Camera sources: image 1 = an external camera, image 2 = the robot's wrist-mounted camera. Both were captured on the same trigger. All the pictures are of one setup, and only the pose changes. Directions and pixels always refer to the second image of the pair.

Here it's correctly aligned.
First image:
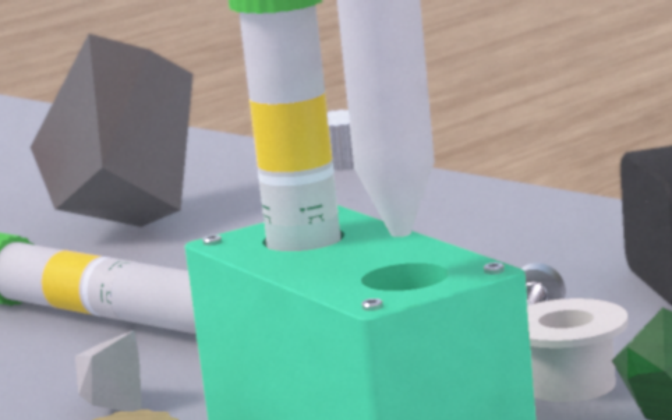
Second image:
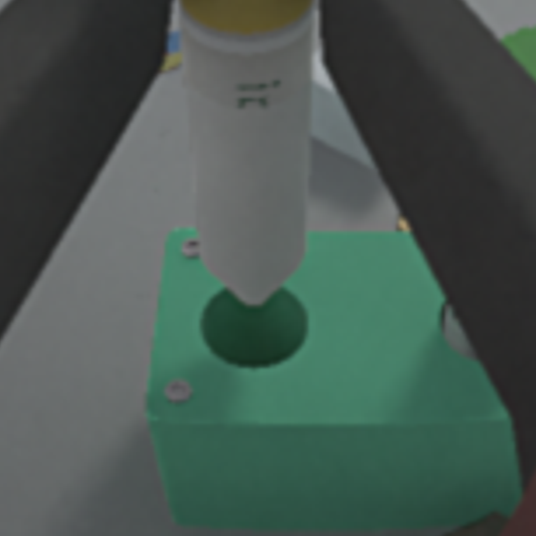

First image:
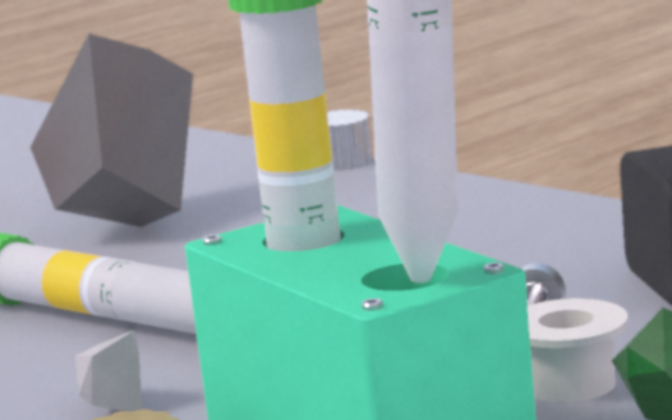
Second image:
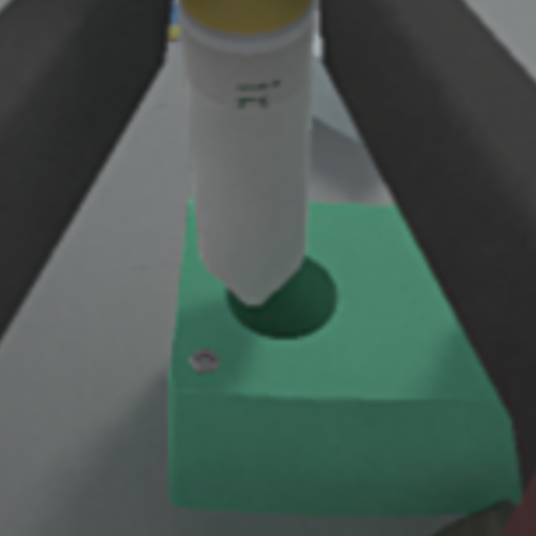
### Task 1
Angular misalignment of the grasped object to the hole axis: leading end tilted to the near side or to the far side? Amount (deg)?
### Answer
0.7° to the far side

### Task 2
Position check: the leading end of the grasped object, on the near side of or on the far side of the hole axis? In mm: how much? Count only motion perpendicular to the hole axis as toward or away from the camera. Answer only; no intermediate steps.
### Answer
1.3 mm to the near side
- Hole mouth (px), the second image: [282, 293]

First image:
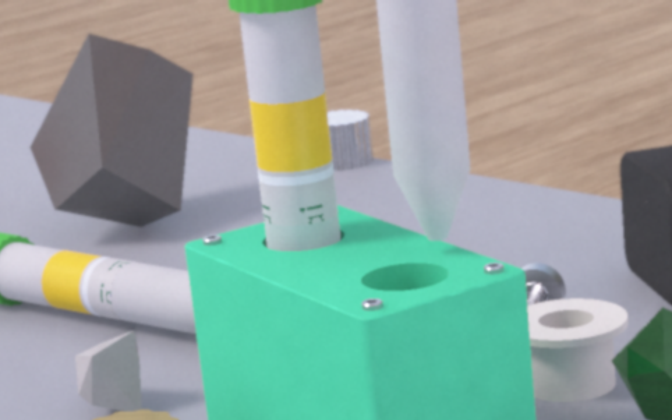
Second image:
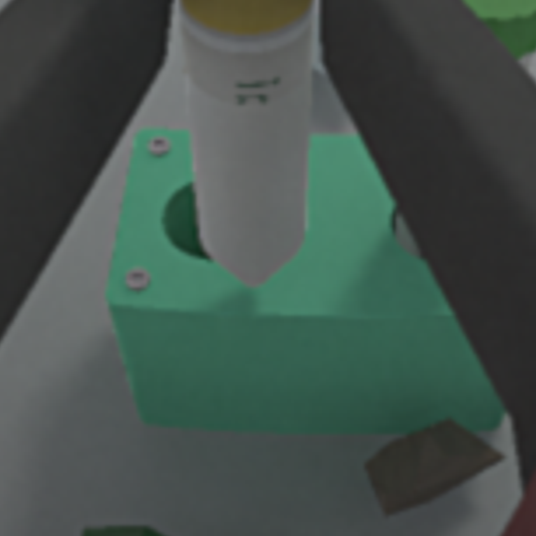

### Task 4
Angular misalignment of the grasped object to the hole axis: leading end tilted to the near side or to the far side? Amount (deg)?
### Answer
0.1° to the far side

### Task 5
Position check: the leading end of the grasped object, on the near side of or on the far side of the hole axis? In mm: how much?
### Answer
15.4 mm to the near side
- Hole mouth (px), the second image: [213, 218]
